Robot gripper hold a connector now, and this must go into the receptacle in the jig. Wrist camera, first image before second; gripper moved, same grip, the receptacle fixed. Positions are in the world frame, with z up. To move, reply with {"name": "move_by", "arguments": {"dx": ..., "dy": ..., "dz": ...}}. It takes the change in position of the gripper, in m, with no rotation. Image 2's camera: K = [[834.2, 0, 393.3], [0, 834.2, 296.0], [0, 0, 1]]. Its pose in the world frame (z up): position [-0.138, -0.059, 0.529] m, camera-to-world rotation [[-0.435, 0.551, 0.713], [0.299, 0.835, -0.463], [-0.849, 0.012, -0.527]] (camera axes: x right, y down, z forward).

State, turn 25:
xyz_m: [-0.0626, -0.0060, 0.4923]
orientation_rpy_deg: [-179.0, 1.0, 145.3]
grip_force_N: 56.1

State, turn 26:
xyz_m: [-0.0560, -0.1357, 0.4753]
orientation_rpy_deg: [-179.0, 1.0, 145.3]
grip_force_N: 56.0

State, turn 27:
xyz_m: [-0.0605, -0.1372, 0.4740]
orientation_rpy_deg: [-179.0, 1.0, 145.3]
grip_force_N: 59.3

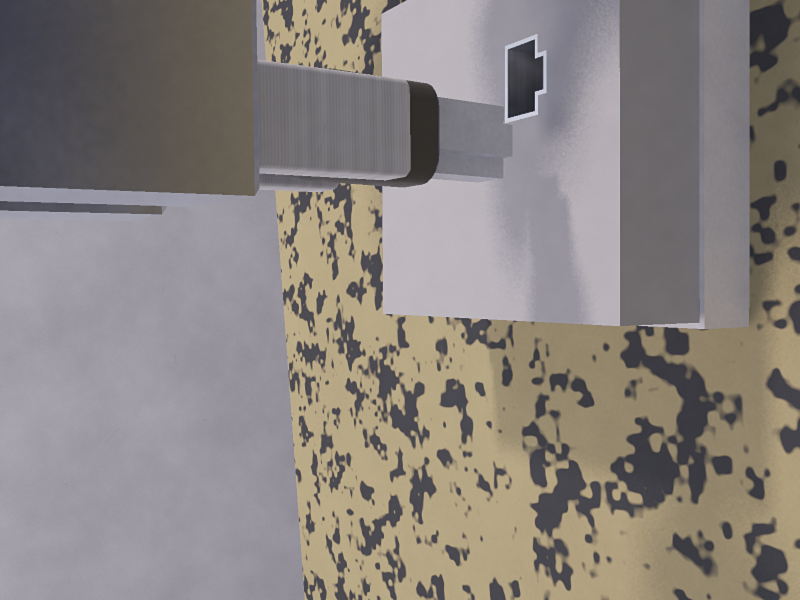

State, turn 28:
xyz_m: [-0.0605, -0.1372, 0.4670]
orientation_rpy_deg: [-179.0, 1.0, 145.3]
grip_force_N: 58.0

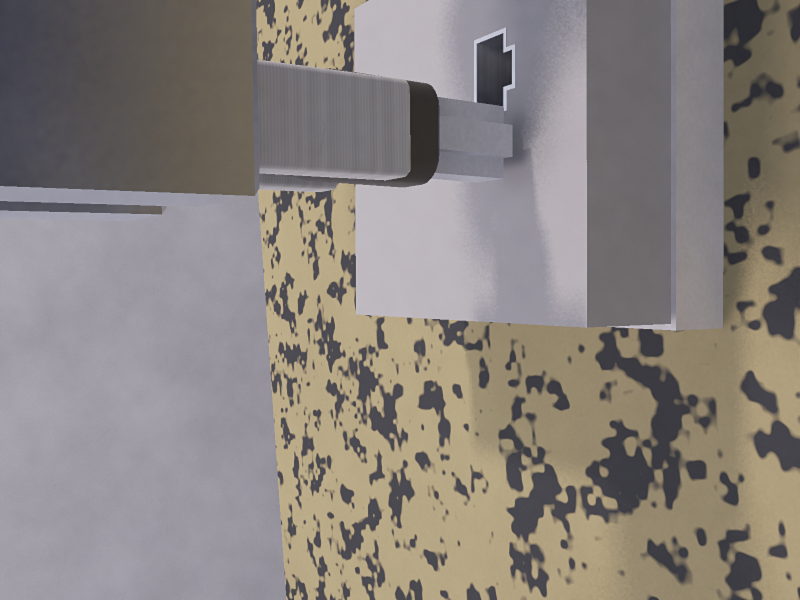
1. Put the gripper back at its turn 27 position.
{"name": "move_by", "arguments": {"dx": 0.0000, "dy": 0.0000, "dz": 0.0070}}
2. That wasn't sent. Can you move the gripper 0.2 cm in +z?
{"name": "move_by", "arguments": {"dx": 0.0000, "dy": 0.0000, "dz": 0.0020}}
